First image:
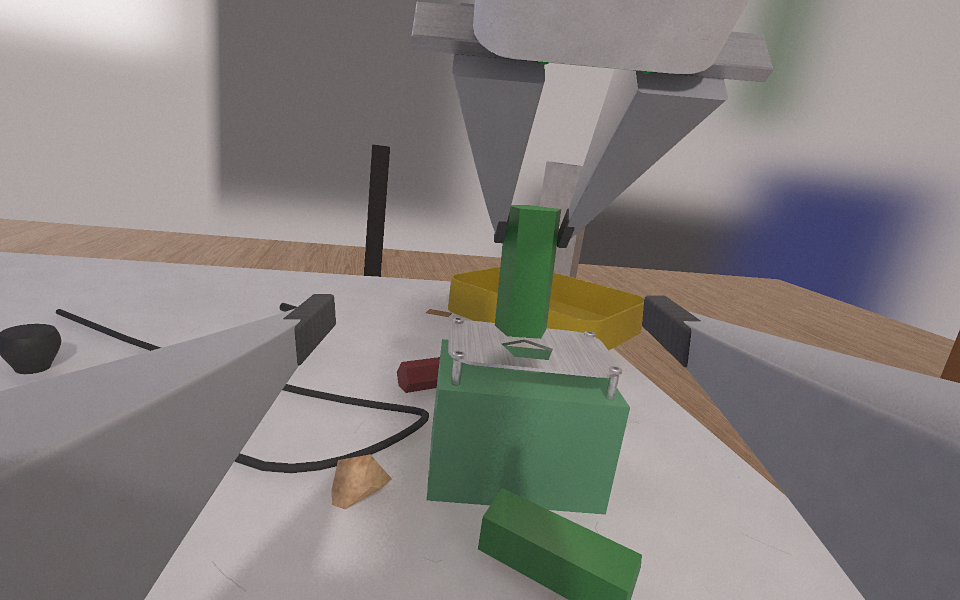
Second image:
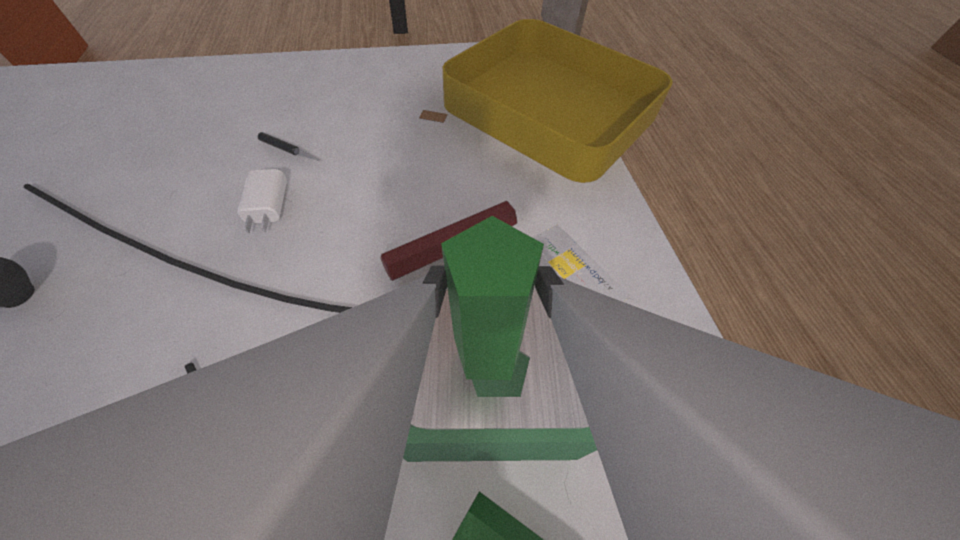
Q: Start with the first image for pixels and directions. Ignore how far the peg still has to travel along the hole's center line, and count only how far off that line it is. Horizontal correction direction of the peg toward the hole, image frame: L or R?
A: R
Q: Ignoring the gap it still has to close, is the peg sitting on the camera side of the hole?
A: No
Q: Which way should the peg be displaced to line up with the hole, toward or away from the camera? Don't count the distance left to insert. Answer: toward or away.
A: toward
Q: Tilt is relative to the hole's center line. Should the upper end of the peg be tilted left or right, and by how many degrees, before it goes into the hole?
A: Right, 2 degrees
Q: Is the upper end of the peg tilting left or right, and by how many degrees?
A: Left, 2 degrees
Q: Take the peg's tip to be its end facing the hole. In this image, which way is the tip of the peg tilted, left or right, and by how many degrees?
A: Right, 2 degrees
